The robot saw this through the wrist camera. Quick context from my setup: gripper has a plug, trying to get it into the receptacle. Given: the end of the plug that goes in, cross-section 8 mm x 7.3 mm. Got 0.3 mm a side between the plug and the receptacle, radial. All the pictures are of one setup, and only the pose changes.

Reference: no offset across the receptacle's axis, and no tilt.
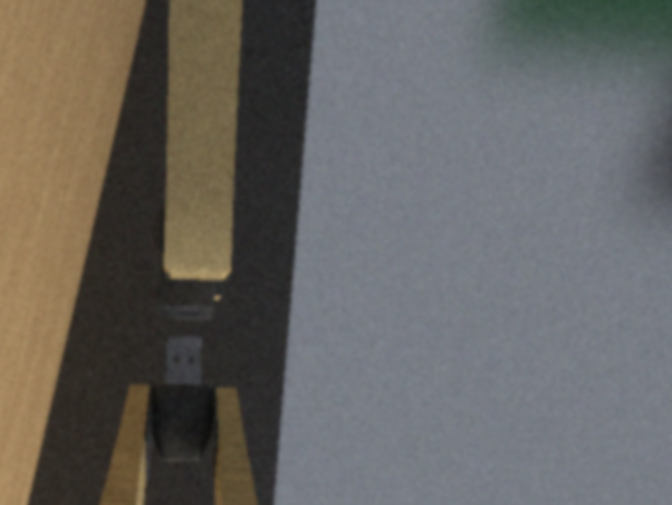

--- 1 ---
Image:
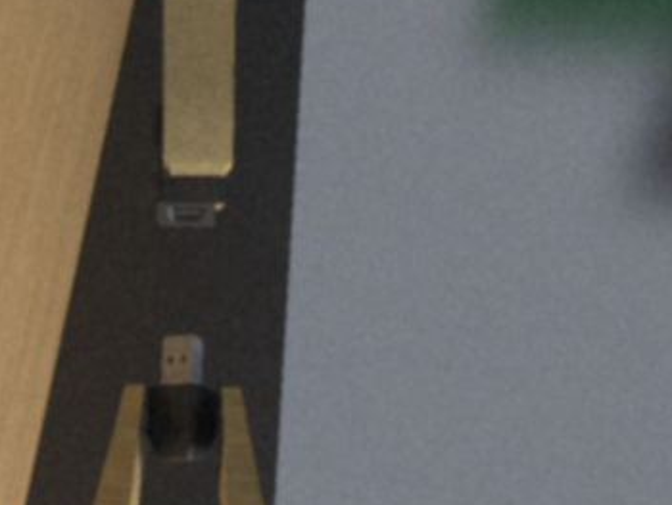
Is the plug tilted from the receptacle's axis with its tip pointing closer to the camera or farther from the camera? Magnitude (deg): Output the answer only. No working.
0 degrees

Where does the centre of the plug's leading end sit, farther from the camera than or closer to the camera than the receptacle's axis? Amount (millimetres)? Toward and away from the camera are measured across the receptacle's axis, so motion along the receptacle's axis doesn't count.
Farther, 9 mm

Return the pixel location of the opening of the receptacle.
(186, 215)

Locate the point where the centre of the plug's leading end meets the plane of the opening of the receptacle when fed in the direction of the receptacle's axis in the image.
(186, 229)

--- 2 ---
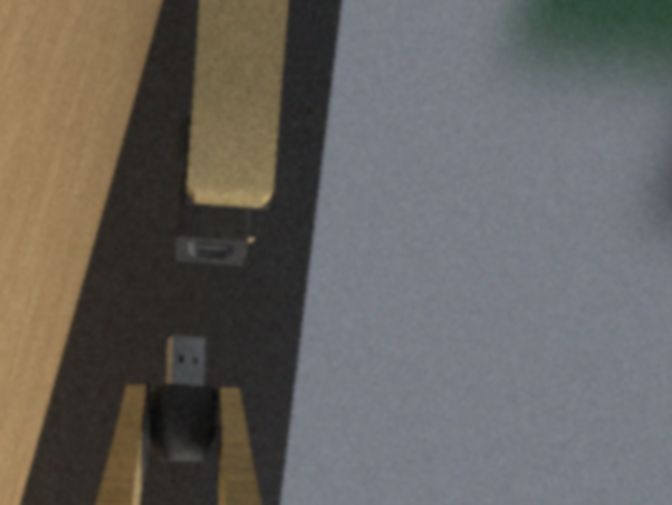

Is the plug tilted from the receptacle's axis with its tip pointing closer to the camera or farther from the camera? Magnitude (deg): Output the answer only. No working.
0 degrees

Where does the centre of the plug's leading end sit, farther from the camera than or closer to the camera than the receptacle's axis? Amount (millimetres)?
Farther, 34 mm

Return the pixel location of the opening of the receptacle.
(210, 251)

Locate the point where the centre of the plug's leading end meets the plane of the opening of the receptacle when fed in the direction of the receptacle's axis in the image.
(187, 300)
